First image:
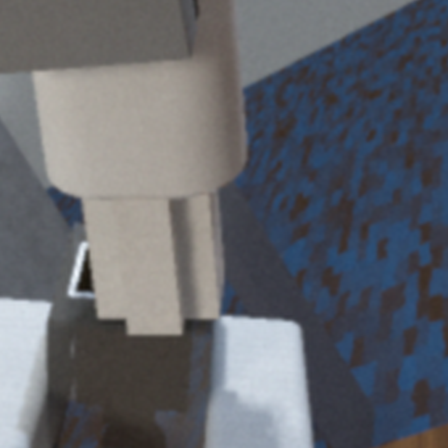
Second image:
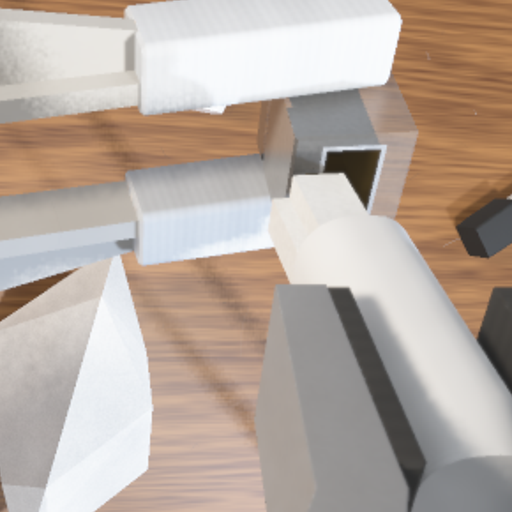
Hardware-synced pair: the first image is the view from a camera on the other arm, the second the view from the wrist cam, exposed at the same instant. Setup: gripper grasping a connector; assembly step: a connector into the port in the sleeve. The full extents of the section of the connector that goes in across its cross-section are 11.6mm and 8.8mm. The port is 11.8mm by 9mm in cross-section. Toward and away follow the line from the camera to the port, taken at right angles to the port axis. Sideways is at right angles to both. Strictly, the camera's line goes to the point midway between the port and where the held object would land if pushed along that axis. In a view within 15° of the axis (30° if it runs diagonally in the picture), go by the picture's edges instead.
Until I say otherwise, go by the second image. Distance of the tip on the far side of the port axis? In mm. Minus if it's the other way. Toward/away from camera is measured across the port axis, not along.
1.2
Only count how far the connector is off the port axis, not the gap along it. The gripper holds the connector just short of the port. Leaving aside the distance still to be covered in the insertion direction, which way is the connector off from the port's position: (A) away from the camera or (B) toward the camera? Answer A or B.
A
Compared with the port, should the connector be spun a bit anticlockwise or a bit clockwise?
anticlockwise
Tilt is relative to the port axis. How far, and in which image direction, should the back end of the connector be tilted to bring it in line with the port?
6.6° to the left
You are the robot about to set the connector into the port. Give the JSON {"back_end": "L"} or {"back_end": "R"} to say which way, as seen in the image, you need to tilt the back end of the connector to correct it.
{"back_end": "L"}
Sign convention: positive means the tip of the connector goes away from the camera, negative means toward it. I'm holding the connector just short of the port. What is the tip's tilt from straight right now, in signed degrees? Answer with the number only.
5.2
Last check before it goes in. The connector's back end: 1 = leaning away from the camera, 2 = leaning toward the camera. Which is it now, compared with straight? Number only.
2
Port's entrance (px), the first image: x=137, y=273
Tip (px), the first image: x=163, y=297
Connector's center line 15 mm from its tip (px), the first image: x=148, y=162
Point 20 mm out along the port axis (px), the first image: x=141, y=105
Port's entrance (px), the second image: x=346, y=187
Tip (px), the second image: x=310, y=212
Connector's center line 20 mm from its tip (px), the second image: x=357, y=303
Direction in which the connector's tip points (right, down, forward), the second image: [-0.08, -0.64, 0.76]
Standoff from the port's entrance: 1.1 mm
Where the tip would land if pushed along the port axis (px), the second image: x=309, y=207
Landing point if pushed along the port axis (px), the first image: x=162, y=306
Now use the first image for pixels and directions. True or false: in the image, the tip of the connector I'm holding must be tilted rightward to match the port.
False
